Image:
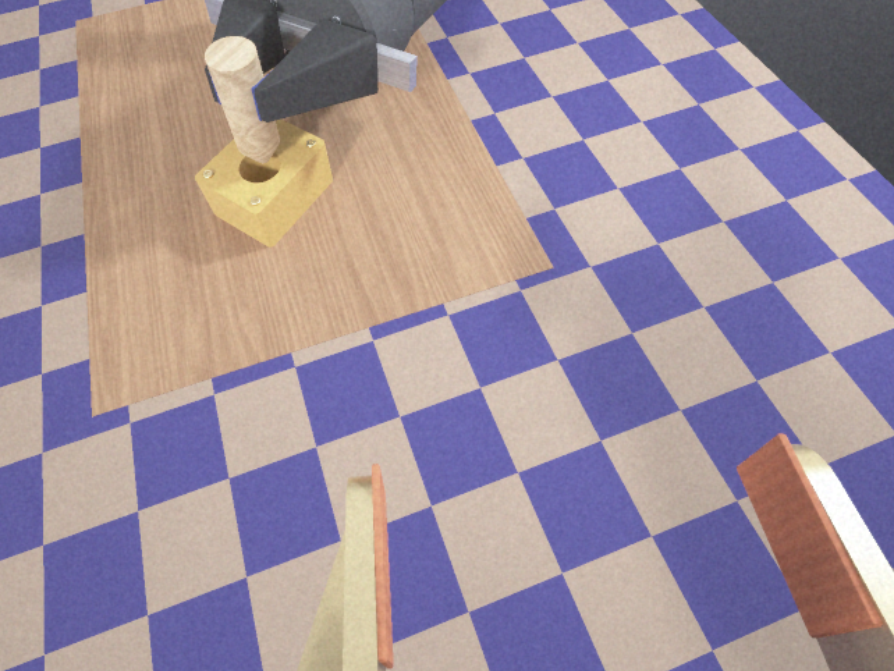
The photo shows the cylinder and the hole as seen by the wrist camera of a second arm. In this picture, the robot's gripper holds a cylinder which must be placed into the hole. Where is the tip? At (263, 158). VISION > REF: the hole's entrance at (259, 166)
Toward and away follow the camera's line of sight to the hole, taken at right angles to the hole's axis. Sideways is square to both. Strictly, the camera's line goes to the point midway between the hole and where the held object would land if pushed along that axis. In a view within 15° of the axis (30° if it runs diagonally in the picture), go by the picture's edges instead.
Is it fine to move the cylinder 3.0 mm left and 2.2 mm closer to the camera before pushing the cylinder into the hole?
No. Swing the cylinder's tail end 2 deg farther from the camera, pivoting on its tip. Then make that move, and push it straight in.
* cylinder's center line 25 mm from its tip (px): (251, 120)
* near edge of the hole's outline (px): (265, 181)
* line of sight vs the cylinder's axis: 42 deg
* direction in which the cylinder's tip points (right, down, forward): [0.01, 0.50, 0.87]
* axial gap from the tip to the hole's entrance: 2.1 mm
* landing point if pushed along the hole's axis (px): (264, 161)
